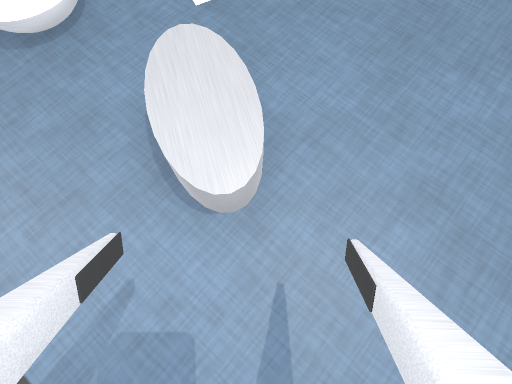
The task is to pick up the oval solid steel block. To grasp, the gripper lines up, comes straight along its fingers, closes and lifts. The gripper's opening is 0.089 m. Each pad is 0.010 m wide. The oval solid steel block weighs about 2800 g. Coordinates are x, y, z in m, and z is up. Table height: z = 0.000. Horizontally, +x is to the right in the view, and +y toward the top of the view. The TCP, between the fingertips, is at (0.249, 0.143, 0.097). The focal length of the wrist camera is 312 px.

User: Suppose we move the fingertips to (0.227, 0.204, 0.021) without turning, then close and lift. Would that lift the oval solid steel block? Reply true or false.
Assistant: false

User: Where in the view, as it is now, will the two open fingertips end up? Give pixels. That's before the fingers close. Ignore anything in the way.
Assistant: (148, 179) and (275, 182)

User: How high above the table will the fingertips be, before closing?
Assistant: 0.021 m
